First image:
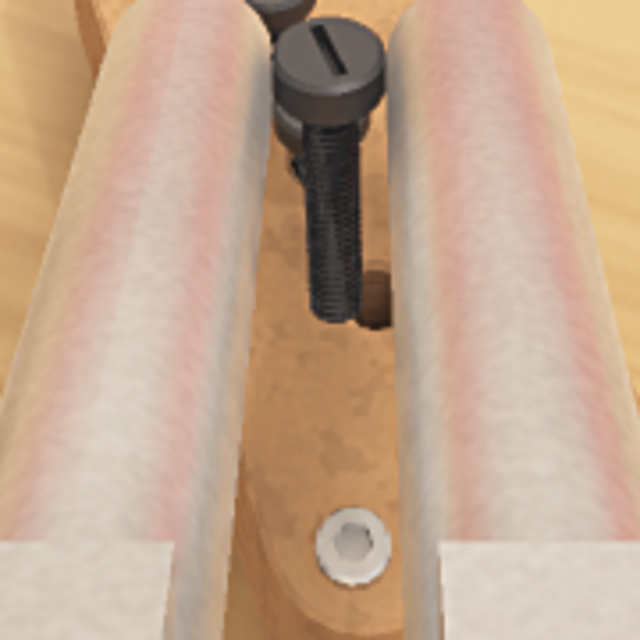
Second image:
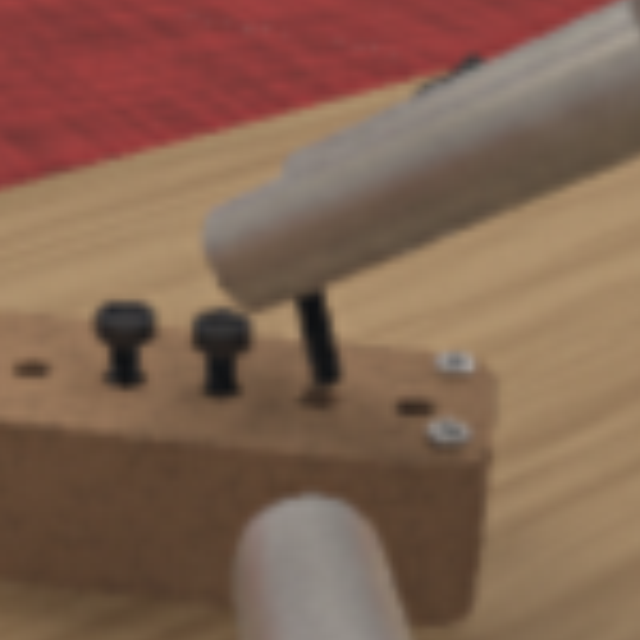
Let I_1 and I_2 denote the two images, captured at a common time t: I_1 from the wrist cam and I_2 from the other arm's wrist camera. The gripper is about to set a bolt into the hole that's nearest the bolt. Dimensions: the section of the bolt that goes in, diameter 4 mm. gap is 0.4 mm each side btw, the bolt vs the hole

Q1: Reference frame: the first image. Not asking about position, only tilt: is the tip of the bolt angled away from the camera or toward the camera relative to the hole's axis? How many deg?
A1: toward, 16°

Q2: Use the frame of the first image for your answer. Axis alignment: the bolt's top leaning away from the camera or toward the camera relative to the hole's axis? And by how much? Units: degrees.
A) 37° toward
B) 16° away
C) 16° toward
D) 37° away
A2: B

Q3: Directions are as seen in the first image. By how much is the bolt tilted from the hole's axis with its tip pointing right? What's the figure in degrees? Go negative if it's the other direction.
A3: 1

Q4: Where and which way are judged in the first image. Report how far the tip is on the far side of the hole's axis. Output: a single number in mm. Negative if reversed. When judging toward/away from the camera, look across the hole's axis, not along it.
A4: -3
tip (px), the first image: [336, 303]
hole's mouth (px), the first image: [376, 296]
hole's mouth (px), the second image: [317, 396]
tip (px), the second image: [328, 381]
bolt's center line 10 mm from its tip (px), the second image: [310, 304]
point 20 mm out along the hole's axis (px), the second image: [325, 248]
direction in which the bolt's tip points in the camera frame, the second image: [0.24, 0.94, 0.23]
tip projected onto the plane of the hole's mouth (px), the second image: [326, 412]
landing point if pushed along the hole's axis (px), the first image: [336, 331]
